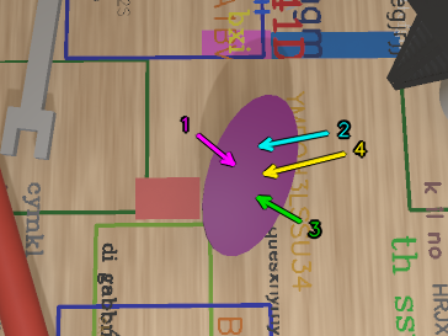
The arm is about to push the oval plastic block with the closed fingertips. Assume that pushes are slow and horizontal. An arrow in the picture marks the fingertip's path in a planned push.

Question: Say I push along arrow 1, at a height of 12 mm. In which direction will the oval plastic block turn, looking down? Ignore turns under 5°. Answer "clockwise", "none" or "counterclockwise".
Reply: none
